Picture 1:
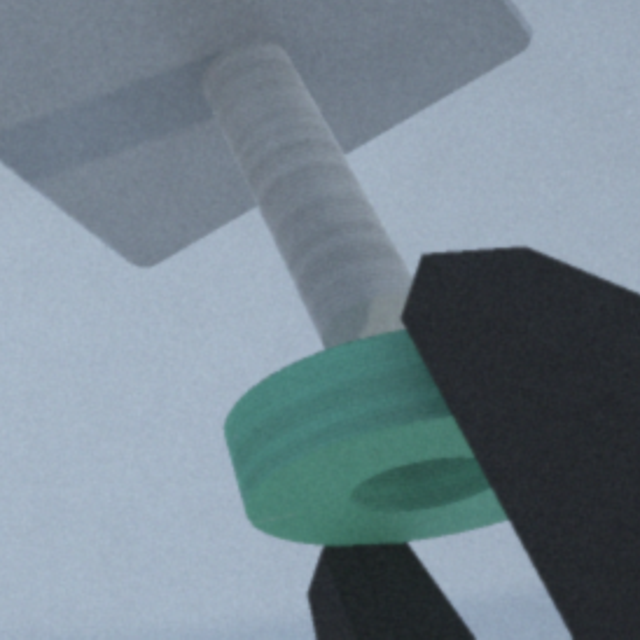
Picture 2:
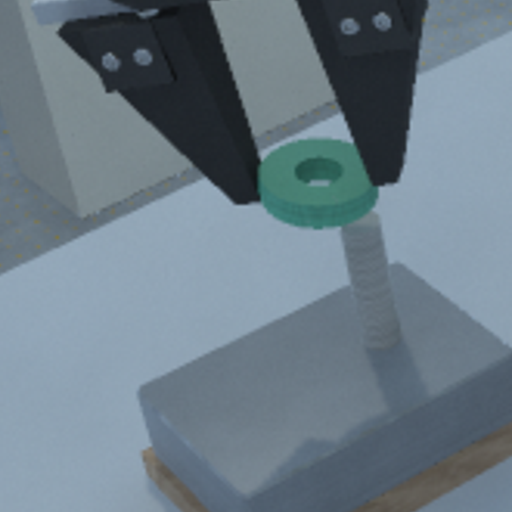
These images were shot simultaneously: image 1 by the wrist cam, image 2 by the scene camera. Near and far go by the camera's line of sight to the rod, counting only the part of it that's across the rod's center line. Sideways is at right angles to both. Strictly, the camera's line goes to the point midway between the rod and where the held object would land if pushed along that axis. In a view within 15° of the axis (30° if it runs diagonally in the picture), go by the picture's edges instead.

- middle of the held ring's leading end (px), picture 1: [393, 402]
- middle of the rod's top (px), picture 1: [376, 328]
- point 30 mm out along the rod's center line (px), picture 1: [537, 637]
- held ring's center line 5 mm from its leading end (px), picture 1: [414, 458]
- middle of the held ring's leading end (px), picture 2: [319, 194]
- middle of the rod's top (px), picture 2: [359, 221]
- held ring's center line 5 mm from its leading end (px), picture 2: [319, 178]
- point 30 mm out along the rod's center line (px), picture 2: [339, 122]
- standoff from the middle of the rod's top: 12.5 mm
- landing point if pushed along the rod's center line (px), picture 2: [328, 235]
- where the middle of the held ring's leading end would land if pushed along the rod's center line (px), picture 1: [336, 287]
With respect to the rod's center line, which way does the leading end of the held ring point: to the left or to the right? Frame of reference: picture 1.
right
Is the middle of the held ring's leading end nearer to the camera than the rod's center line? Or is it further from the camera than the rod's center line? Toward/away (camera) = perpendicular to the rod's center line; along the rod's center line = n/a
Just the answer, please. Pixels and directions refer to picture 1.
nearer
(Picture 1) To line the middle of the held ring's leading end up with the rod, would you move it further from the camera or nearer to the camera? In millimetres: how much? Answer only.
8.8 mm further
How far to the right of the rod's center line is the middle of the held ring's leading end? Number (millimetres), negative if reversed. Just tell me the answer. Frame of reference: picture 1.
-1.6
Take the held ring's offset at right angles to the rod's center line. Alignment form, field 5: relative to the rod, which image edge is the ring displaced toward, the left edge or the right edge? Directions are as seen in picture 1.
Left edge
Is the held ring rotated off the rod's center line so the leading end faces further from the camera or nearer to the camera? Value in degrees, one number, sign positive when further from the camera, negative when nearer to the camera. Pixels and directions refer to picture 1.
-7
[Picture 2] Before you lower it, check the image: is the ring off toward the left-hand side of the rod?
Yes
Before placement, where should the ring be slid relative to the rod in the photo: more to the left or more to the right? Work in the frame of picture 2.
It should be slid more to the right.
